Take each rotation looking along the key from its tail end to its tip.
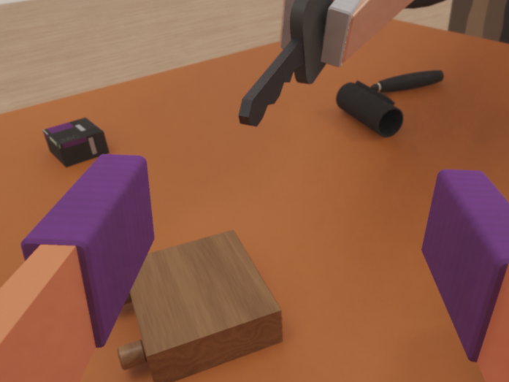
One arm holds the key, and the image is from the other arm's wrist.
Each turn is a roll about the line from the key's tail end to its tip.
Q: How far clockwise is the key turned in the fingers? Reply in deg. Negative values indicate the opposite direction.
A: 11.7
